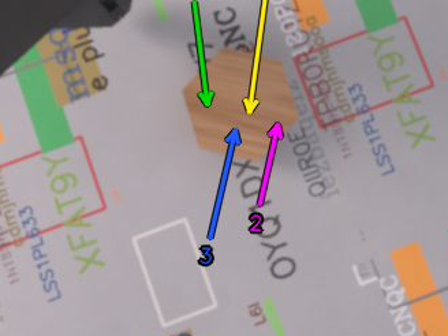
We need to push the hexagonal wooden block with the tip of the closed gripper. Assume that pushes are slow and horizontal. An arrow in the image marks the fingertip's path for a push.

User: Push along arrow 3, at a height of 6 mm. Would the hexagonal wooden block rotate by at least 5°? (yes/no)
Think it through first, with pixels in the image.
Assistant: The push goes from (210, 237) to (235, 130).
In the image, it goes mostly up.
The center of mass is at (240, 105).
The push's line passes through the center of mass.
Pushing up, through the center of mass, slides it with almost no turn.
Answer: no
